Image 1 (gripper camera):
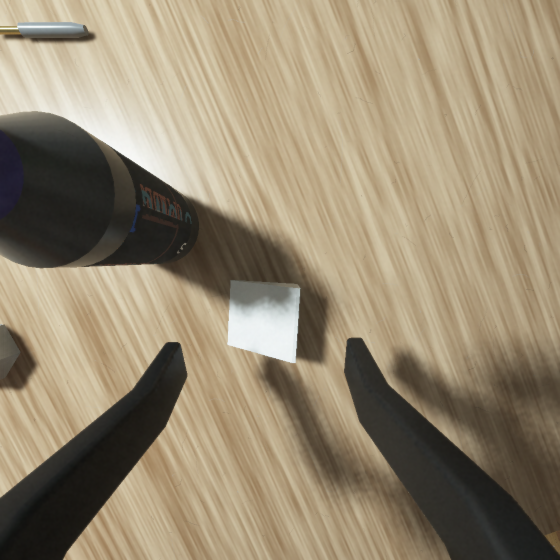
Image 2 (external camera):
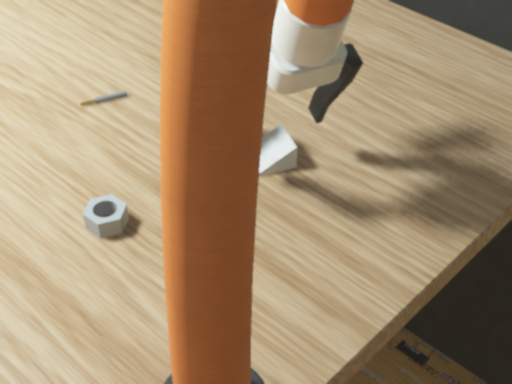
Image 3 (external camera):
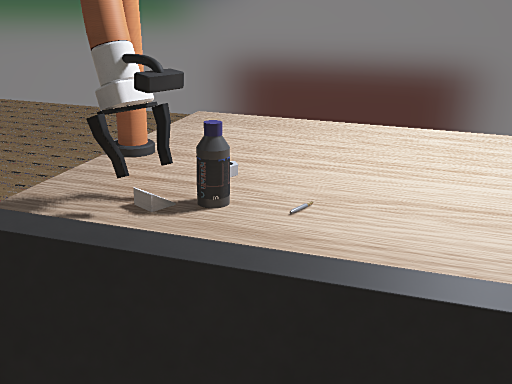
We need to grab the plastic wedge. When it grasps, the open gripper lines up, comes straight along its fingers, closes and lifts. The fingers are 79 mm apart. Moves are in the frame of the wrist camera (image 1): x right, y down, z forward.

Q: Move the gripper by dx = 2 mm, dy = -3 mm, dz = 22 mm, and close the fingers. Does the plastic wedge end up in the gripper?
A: No

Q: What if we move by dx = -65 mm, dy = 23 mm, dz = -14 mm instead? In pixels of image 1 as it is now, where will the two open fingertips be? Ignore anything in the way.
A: (25, 422) and (203, 418)

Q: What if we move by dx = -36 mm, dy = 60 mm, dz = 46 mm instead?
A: (155, 429) and (274, 426)
